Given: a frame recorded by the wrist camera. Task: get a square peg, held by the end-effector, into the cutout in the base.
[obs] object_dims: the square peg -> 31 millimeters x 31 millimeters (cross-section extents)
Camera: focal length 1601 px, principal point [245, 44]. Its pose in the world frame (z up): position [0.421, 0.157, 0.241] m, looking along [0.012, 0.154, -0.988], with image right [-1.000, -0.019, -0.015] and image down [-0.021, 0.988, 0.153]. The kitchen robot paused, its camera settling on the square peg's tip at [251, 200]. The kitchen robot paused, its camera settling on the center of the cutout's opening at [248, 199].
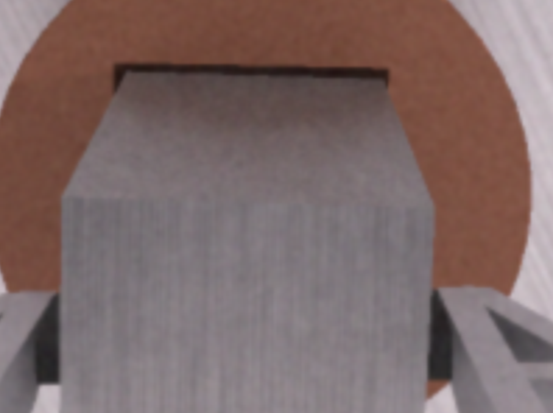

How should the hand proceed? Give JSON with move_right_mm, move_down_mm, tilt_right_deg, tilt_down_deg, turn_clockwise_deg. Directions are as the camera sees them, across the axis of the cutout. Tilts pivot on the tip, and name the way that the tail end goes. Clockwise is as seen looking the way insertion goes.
{"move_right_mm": -0.3, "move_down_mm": -0.1, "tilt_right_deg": 0, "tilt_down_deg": 0, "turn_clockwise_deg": -1}

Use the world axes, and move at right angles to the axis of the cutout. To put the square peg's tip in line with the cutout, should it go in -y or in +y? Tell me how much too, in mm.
-y, 0.1 mm

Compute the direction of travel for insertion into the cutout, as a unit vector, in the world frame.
[0.00, 0.00, -1.00]

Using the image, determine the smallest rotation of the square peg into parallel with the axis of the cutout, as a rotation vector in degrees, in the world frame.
[0, 0, 0]

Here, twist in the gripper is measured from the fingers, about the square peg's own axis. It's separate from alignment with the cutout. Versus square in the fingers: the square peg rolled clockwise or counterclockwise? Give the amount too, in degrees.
Clockwise, 3°

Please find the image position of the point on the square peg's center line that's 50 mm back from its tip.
[244, 336]

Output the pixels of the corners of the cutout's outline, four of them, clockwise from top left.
[113, 62], [389, 68], [380, 333], [111, 326]

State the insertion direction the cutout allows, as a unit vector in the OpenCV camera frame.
[0.02, -0.15, 0.99]

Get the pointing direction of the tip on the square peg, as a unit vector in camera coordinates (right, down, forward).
[0.02, -0.15, 0.99]

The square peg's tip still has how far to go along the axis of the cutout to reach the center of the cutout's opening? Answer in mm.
Can't tell exactly when looking along the axis: probably 0 to 16 mm. A look from the side would settle it.

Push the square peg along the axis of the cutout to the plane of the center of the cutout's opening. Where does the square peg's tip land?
[251, 200]
